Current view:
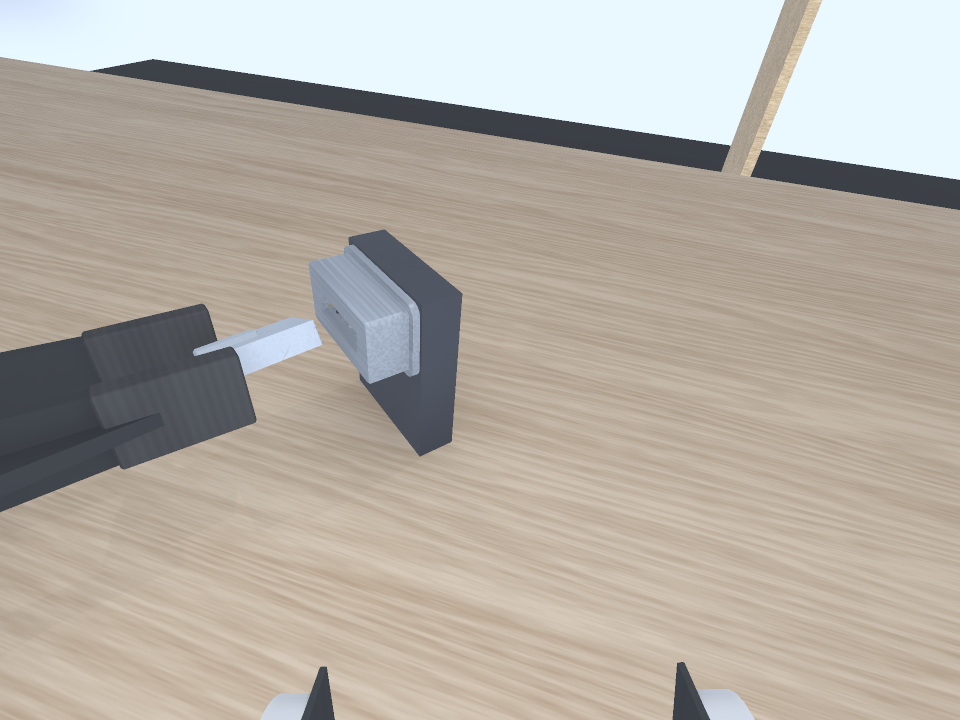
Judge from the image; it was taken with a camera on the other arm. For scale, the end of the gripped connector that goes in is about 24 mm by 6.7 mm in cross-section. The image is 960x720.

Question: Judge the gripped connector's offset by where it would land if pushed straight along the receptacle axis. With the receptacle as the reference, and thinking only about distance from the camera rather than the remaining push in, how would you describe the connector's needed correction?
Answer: Closer to the camera

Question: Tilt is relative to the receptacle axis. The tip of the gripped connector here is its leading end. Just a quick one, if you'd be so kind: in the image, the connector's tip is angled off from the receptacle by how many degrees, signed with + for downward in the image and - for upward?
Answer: -4°
